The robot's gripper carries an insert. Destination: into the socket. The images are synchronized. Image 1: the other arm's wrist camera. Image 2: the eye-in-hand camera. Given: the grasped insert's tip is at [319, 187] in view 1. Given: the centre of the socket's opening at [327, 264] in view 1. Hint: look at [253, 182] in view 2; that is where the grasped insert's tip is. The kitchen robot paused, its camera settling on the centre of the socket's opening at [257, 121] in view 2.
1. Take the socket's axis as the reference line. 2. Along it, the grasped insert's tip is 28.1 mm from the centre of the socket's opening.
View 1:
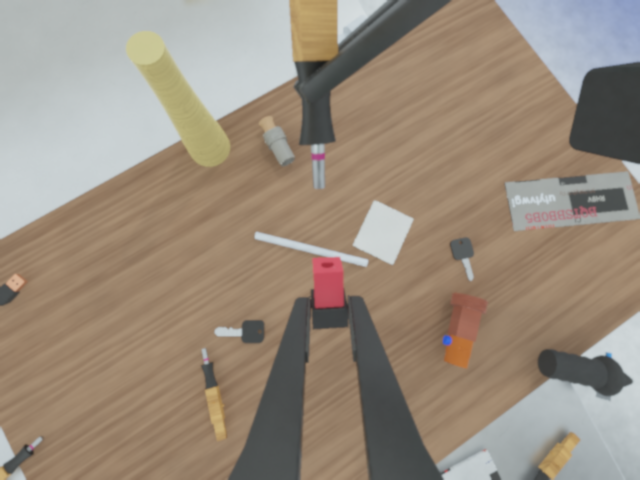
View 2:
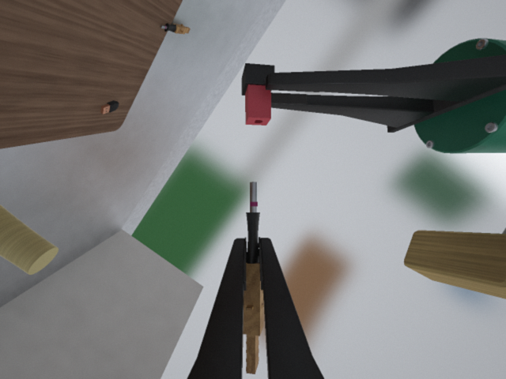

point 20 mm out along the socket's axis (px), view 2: [258, 164]
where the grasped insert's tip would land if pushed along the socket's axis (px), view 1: [322, 261]
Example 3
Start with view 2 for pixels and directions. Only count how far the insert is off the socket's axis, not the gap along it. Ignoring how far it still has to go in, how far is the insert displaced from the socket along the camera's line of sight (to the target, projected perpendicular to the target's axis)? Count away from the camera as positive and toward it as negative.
+1.3 mm
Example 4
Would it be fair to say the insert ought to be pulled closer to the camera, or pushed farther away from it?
pulled
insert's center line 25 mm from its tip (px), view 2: [253, 237]
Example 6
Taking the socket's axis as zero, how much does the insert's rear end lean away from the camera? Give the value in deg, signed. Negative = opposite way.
-1
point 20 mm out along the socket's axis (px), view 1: [325, 212]
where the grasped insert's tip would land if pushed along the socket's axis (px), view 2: [252, 122]
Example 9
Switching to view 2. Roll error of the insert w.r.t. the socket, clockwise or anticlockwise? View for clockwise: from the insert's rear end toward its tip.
anticlockwise
